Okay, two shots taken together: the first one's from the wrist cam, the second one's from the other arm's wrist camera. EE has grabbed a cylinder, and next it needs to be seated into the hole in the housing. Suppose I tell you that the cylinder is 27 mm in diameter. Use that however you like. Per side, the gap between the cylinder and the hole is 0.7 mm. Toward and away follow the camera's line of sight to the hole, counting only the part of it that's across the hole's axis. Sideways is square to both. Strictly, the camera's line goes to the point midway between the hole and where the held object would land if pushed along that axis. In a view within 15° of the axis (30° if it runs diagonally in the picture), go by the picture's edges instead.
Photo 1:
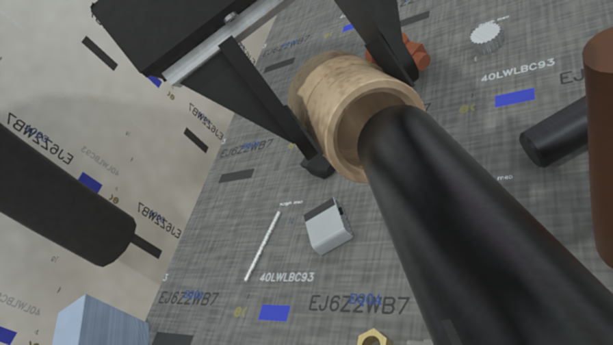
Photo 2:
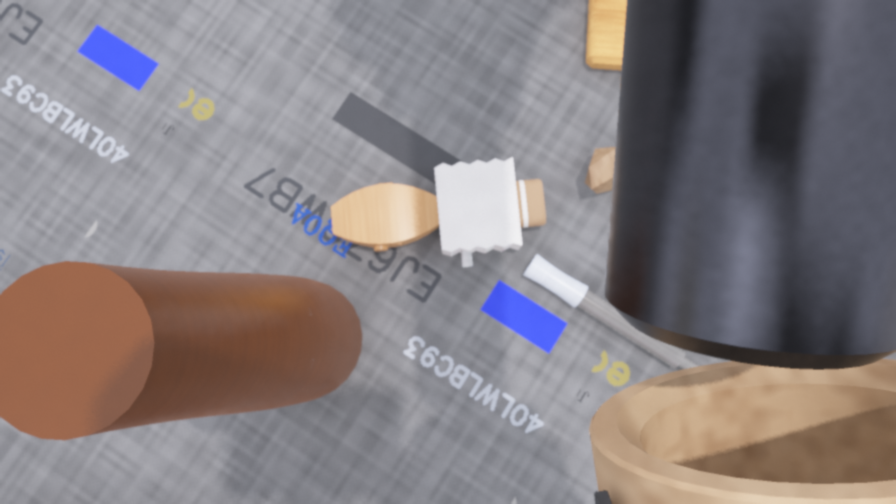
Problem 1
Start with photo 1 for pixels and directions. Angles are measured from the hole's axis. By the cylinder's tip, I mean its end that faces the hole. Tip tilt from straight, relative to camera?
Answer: 11° away from the camera.
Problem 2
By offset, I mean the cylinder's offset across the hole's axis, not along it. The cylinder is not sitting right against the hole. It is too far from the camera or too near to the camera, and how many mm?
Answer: Too far from the camera, by 2.9 mm.
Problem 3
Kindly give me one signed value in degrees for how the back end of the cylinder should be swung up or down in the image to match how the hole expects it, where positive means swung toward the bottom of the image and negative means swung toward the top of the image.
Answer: -8°
